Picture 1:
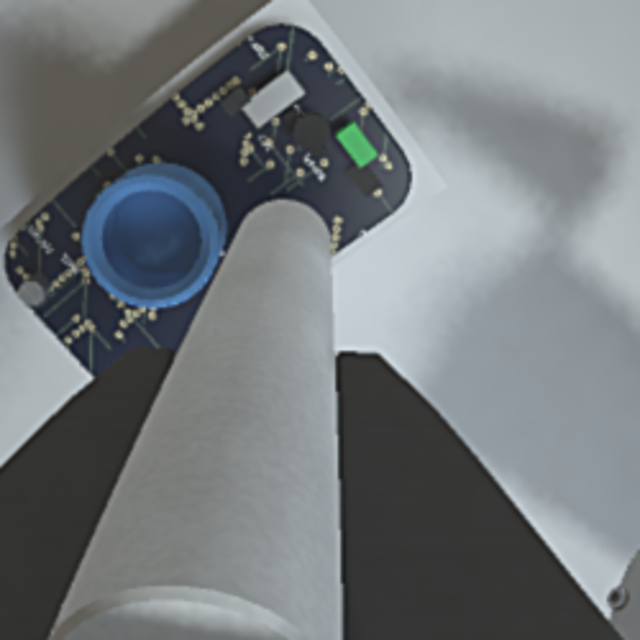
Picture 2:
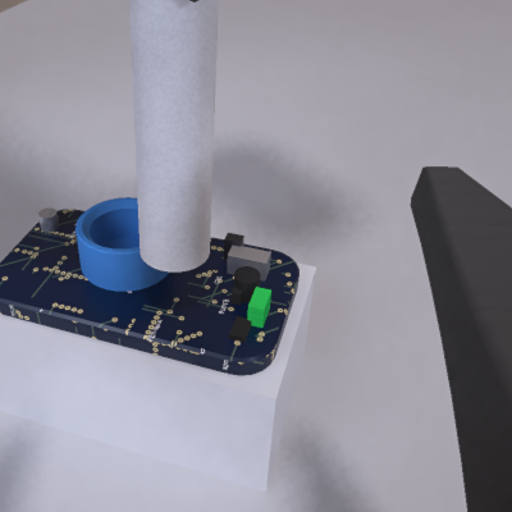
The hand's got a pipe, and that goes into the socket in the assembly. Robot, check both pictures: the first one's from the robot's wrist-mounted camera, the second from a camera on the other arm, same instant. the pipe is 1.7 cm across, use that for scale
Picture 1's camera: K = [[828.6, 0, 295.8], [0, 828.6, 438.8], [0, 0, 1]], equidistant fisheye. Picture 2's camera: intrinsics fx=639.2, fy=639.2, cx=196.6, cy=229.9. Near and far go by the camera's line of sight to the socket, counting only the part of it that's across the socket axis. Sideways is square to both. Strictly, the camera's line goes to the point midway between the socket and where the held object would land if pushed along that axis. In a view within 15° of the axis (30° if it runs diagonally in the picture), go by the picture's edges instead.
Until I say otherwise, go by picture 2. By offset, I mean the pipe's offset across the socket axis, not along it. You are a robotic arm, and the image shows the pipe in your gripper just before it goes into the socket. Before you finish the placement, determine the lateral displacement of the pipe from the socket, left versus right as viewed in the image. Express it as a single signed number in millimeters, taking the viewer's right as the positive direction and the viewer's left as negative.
+12.6 mm
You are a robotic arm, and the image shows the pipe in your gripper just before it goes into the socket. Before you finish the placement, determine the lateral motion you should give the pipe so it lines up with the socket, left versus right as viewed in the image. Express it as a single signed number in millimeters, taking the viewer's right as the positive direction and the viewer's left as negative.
-12.6 mm
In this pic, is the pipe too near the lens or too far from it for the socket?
Too near
